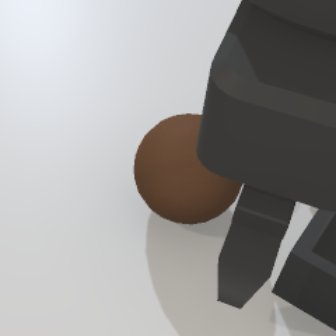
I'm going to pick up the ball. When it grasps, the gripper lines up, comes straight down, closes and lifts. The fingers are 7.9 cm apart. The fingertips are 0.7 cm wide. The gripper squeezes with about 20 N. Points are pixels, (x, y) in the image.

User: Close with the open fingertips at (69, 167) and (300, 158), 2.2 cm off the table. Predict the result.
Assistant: It's held firmly, and lifts cleanly.
